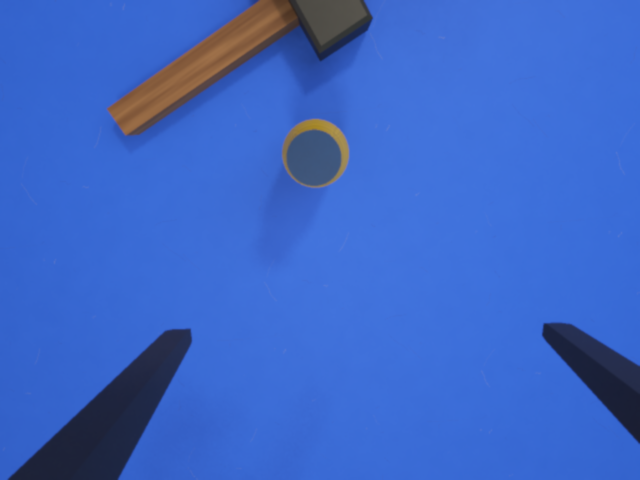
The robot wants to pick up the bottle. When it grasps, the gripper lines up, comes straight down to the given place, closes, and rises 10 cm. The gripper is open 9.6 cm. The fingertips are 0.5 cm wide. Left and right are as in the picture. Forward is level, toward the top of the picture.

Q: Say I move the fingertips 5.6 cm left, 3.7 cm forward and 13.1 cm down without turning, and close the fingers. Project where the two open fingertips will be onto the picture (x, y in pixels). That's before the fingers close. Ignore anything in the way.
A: [162, 161] and [331, 157]

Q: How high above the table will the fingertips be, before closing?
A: 9.5 cm

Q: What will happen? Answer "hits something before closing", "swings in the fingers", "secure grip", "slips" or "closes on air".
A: hits something before closing
